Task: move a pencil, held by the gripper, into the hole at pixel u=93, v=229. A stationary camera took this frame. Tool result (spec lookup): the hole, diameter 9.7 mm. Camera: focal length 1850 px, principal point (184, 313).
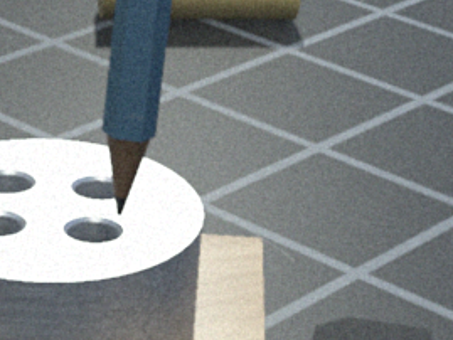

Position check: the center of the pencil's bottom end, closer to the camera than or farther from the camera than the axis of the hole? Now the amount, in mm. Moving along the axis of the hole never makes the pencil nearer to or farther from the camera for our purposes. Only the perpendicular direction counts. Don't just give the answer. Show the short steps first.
Leading end at (119, 215), hole at (93, 229)
Gap along the axis ≈ 9.6 mm
Pushed straight in, it lands at (116, 263)
Its miss has a component of 33.2 px closer to the camera
Scale that way ≈ 2.59 px/mm
Offset = 33.2 / 2.59 = 12.8 mm
Answer: closer, 12.8 mm
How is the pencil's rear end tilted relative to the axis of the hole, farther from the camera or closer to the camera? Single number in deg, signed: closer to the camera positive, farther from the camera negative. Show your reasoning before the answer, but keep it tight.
If it were straight, the pencil would be seen about 63° from end-on
It's seen about 72° from end-on
Its rear end leans 72 - 63 = 9° farther from the camera, so its leading end points closer to the camera
Answer: -9
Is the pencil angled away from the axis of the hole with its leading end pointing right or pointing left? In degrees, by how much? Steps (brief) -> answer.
Leading end at (119, 215)
30 mm back along its center line: (138, 46)
If it were straight, that would be at (127, 53)
The difference has a component of 11.2 px right
At about 6.01 px/mm, that's 11.2 / 6.01 = 1.9 mm
Its rear end leans asin(1.9 / 30) = 4° that way, so its leading end points left
Answer: left, 4°
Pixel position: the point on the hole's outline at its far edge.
(94, 217)
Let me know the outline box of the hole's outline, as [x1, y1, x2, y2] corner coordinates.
[66, 217, 119, 241]
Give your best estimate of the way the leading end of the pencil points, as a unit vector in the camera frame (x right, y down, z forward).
[-0.12, 0.92, 0.36]
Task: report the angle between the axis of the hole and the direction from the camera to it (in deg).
63°
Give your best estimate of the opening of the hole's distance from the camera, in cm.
33.7 cm
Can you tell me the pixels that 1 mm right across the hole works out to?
5.5
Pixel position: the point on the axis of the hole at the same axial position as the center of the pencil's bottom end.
(95, 182)
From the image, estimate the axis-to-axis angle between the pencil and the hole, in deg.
9°
